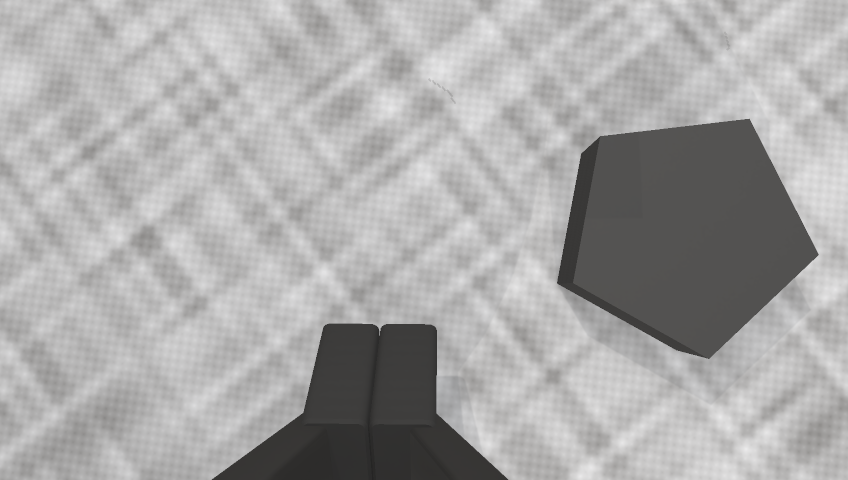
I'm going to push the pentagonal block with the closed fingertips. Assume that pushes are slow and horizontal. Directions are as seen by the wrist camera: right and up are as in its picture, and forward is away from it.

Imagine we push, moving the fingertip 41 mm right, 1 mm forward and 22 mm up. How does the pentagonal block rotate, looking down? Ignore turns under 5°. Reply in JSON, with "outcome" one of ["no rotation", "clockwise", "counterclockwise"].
{"outcome": "no rotation"}
